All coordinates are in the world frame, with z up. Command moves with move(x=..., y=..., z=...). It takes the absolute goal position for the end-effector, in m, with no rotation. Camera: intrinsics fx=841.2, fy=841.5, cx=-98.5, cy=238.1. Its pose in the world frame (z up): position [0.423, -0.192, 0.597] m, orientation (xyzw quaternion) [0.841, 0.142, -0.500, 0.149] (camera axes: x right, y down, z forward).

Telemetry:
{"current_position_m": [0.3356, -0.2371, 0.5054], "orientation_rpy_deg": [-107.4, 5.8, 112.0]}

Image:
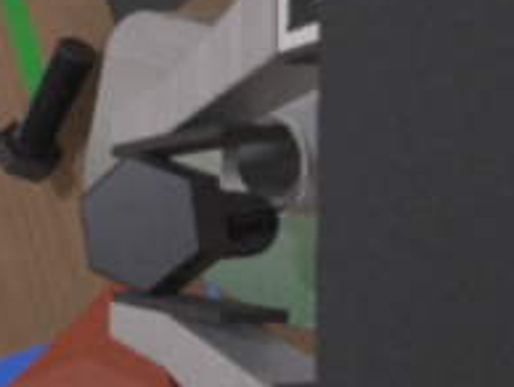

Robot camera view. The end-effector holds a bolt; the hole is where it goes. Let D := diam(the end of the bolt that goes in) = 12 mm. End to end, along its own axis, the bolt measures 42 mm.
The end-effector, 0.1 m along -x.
move(x=0.2356, y=-0.2371, z=0.5054)
